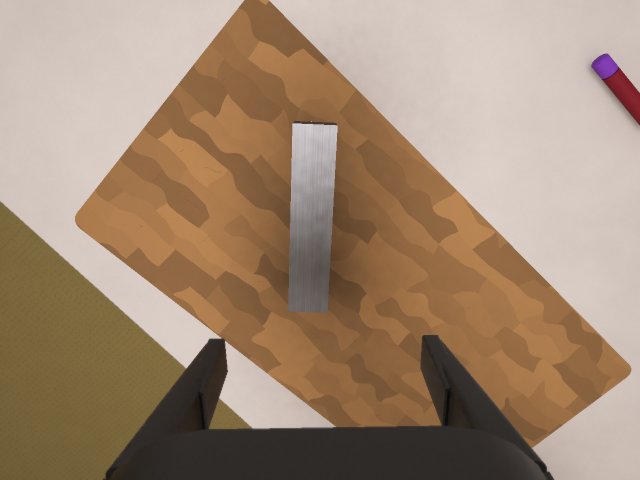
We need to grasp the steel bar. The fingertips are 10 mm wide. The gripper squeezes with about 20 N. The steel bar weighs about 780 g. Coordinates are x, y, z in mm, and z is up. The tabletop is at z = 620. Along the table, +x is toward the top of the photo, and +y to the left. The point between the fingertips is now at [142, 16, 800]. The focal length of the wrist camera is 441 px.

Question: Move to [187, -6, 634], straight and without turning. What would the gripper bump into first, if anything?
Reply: The steel bar
